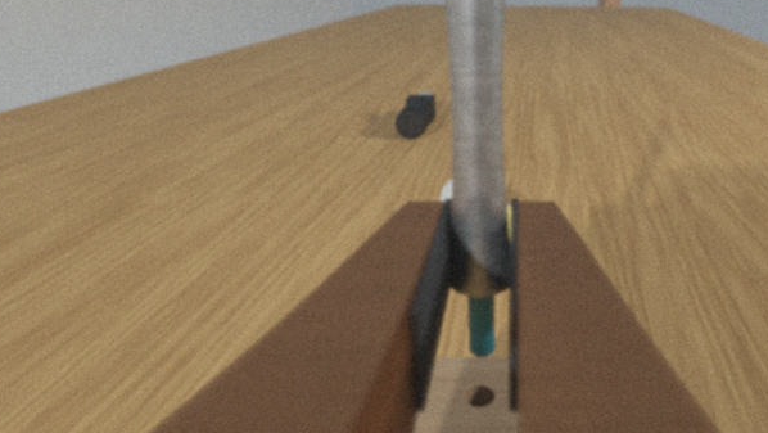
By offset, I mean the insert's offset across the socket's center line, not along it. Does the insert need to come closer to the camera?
Yes.

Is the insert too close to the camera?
No.
